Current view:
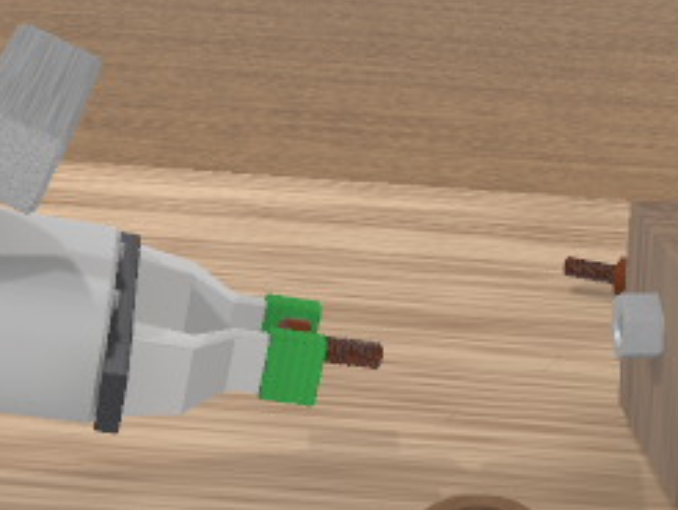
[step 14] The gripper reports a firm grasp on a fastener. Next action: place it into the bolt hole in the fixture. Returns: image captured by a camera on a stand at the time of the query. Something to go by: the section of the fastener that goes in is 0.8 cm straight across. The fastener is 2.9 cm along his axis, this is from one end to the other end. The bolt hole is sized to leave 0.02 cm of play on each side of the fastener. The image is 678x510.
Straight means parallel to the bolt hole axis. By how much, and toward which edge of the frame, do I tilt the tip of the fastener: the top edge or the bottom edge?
9° toward the top edge
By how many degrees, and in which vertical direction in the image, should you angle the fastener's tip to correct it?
9° up
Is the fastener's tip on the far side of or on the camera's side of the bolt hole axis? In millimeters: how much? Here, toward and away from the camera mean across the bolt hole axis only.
Unclear from this view: probably between 0.0 mm and 16.0 mm to the far side. I'd look again from closer, or from another side.
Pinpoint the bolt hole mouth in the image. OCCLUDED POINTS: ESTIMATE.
x=618, y=327
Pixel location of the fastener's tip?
x=378, y=355
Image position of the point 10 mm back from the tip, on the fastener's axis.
x=344, y=351
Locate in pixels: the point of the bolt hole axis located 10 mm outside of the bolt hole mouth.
x=584, y=328
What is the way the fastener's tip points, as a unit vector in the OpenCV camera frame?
[0.86, 0.12, 0.49]
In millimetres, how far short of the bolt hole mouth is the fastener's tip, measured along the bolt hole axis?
69.9 mm
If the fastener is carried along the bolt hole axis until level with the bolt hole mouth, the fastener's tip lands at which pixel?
x=616, y=346
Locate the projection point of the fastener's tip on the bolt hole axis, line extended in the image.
x=378, y=335
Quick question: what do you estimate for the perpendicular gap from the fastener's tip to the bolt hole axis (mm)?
6.5 mm
